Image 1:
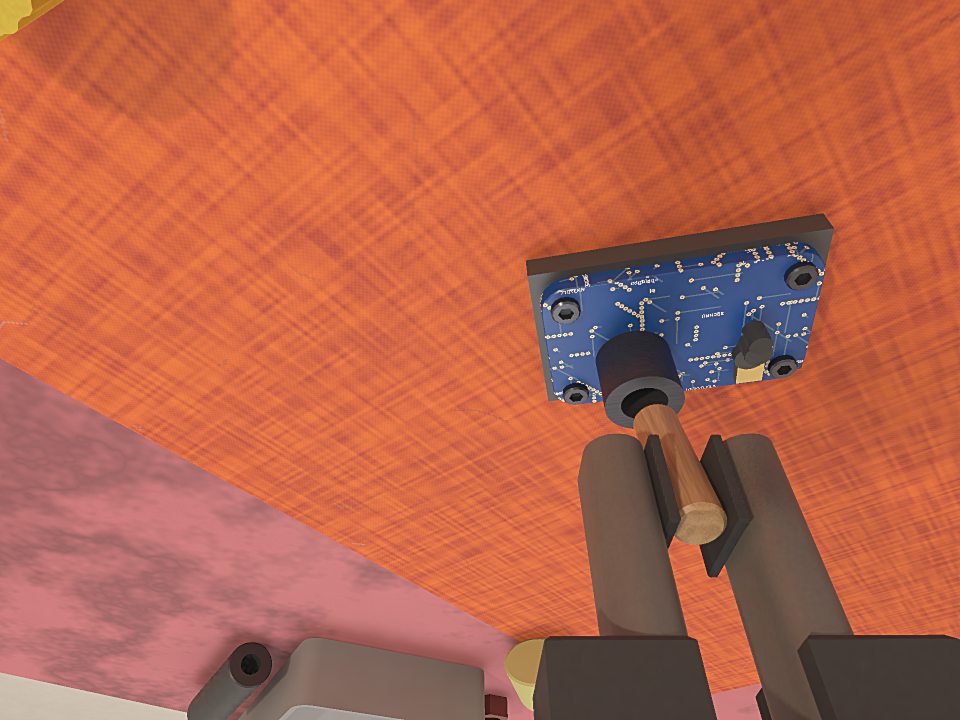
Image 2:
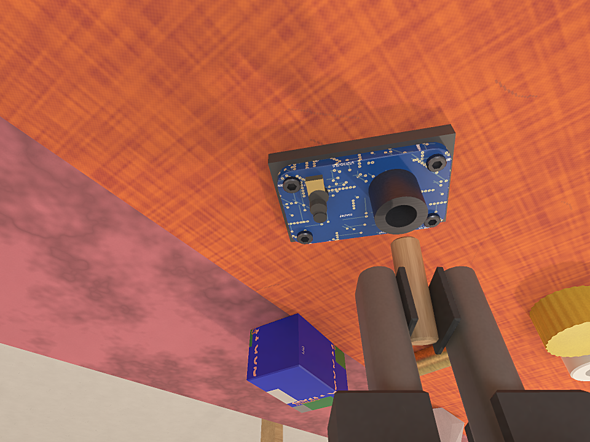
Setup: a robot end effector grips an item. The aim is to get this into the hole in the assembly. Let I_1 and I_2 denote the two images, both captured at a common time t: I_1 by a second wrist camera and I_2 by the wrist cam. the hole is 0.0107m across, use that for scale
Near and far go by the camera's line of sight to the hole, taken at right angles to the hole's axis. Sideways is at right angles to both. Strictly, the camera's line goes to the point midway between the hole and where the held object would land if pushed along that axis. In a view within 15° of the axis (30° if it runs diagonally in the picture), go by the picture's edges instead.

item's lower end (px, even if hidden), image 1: [654, 421]
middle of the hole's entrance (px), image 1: [644, 403]
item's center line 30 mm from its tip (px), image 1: [695, 515]
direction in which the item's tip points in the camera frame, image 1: [0.02, -0.45, 0.89]
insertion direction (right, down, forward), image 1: [-0.01, -0.70, 0.72]
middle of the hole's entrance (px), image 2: [401, 216]
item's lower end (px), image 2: [404, 241]
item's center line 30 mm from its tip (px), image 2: [420, 333]
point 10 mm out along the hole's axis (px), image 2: [407, 237]
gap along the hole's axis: 8.2 mm
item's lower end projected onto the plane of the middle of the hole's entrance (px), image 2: [399, 224]
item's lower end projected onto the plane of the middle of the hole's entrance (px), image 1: [647, 392]

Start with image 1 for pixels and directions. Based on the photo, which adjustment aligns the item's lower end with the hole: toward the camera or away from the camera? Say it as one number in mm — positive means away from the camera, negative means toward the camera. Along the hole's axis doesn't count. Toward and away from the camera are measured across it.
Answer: 3.5

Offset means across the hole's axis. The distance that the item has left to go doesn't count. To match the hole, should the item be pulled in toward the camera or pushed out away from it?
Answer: Pushed out

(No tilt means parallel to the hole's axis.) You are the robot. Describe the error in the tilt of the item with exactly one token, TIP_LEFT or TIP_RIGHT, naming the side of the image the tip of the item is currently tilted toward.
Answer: TIP_LEFT

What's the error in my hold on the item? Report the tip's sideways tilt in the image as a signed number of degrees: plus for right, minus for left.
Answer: -5°

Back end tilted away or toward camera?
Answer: toward

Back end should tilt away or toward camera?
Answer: away

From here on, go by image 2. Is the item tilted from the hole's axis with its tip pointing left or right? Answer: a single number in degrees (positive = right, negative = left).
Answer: 5
